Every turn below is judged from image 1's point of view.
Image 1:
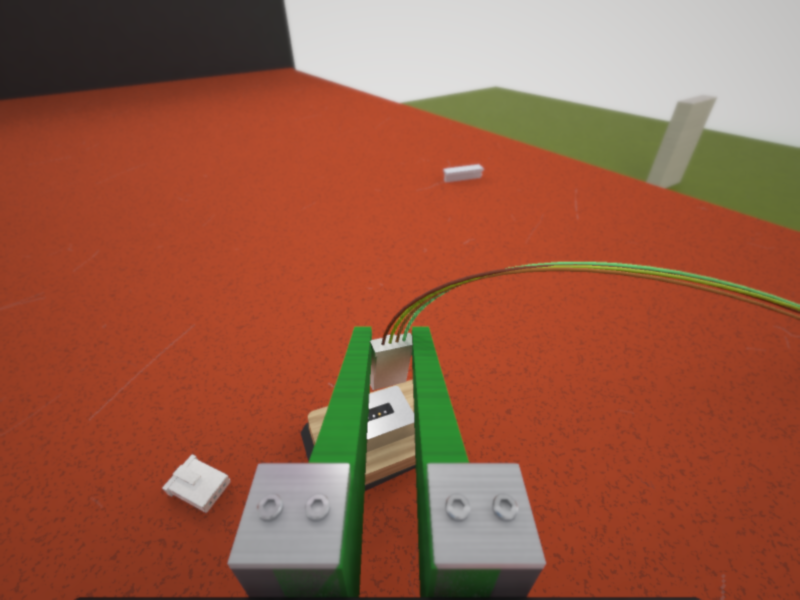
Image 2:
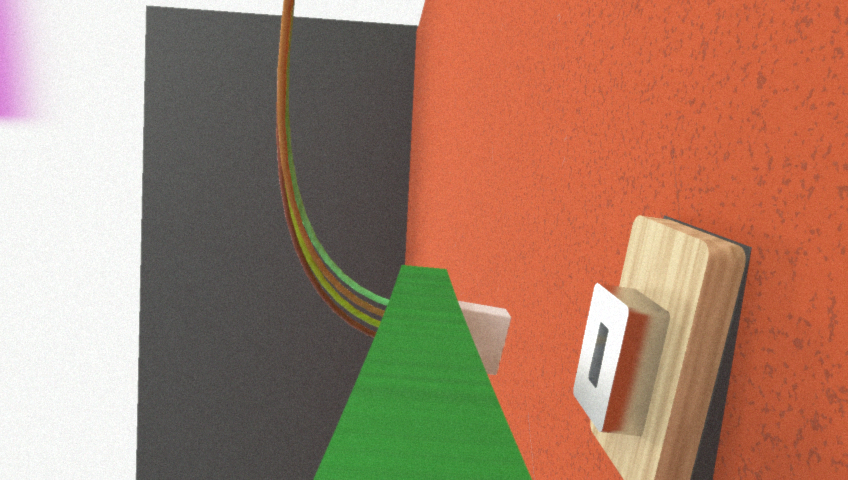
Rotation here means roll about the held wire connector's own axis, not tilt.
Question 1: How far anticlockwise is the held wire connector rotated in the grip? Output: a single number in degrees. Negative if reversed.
22
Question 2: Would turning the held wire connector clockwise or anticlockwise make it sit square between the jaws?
clockwise
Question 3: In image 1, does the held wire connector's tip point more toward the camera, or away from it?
away
